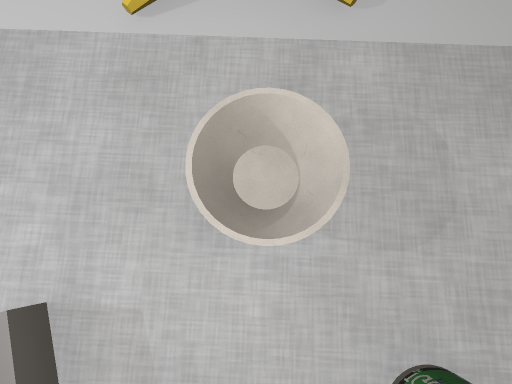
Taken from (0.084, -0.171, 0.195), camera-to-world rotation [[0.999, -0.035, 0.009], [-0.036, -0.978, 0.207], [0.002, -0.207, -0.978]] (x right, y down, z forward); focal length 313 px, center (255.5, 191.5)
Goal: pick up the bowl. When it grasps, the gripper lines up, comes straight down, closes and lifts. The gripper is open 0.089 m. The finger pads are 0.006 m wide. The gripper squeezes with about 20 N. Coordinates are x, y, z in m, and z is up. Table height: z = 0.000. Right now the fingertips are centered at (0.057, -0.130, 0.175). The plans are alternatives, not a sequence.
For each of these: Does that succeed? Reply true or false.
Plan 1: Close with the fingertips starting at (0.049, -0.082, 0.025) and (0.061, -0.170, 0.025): false
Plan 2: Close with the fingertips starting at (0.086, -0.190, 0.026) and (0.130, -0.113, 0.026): false
